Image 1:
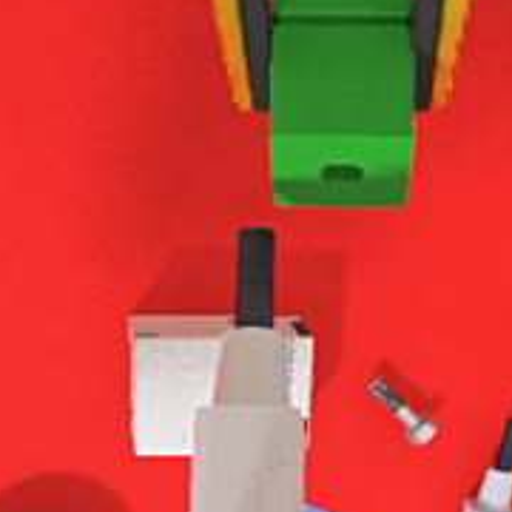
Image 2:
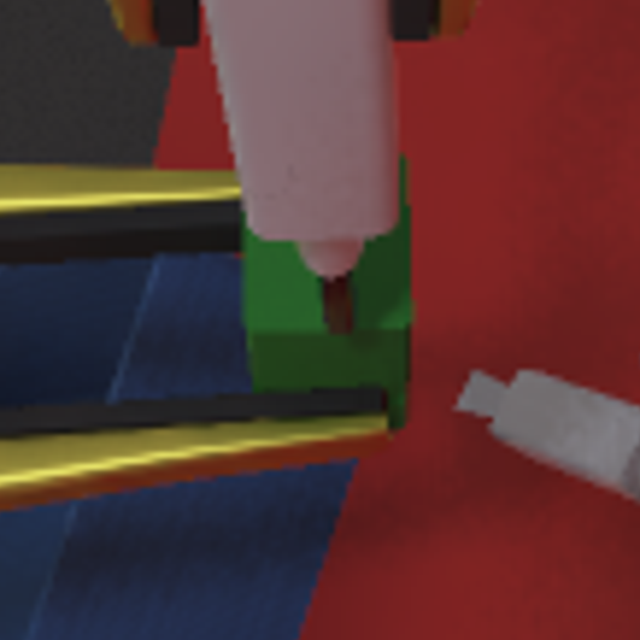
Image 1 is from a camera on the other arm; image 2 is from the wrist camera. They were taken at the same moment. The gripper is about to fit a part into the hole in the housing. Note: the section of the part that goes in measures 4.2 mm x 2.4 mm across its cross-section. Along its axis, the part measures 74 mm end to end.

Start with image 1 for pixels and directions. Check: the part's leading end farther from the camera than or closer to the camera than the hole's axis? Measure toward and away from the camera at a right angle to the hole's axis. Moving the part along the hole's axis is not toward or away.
farther

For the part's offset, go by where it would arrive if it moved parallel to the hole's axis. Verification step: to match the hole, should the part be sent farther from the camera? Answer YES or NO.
NO

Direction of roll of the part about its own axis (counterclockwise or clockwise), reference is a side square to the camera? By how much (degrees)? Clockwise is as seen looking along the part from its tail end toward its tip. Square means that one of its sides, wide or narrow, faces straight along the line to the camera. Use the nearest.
Can't tell exactly from this view: somewhere between 20.0° clockwise and 11.0° counterclockwise. I'd look again from closer, or from another side.

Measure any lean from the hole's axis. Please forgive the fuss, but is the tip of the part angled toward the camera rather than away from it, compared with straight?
No

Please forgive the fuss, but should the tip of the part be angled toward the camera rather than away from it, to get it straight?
Yes
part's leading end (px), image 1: (256, 233)
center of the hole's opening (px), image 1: (341, 173)
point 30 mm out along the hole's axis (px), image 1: (341, 424)
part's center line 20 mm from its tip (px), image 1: (251, 398)
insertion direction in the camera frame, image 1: [0.00, -0.96, 0.27]
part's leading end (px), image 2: (339, 310)
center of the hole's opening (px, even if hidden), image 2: (326, 241)
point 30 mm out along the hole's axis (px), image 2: (319, 38)
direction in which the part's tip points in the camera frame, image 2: [0.07, 0.17, 0.98]
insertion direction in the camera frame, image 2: [0.02, 0.17, 0.98]
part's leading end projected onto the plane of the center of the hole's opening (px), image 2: (340, 348)
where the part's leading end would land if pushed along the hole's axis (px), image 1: (258, 177)
